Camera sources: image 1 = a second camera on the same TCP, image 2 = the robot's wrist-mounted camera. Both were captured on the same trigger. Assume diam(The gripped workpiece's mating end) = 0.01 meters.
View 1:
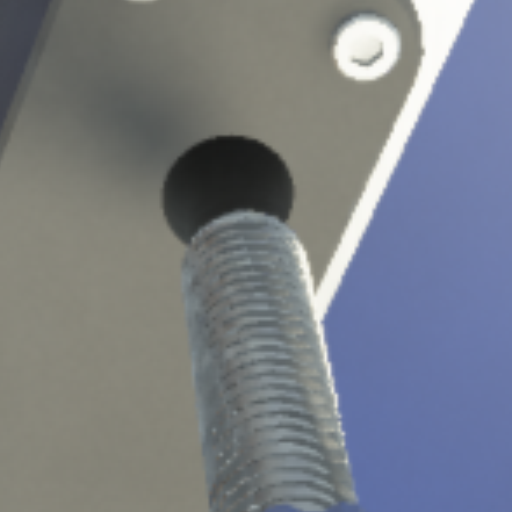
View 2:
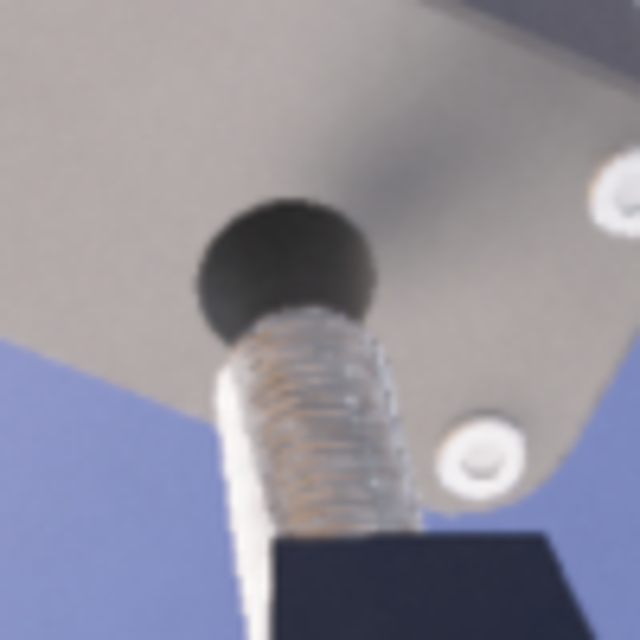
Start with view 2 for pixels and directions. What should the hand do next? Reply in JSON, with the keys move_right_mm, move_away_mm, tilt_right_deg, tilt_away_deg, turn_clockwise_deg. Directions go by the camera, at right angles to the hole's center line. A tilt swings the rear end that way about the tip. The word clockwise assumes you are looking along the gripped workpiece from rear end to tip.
{"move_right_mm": 0.0, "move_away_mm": -0.3, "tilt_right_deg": 0, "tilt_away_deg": 0, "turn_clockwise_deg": 0}
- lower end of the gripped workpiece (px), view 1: [243, 266]
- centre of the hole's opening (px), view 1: [227, 197]
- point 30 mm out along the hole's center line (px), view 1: [255, 363]
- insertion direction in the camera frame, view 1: [0.01, -0.54, 0.84]
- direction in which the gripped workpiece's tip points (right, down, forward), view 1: [0.02, -0.54, 0.84]
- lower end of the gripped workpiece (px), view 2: [303, 383]
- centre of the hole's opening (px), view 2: [286, 282]
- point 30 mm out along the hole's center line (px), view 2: [325, 510]
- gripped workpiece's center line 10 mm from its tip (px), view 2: [316, 460]
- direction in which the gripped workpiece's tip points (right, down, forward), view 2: [0.01, -0.54, 0.84]
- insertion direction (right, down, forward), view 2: [0.01, -0.54, 0.84]
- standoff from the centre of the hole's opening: 13.4 mm
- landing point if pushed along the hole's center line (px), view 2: [286, 287]
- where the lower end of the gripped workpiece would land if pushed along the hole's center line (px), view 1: [231, 196]
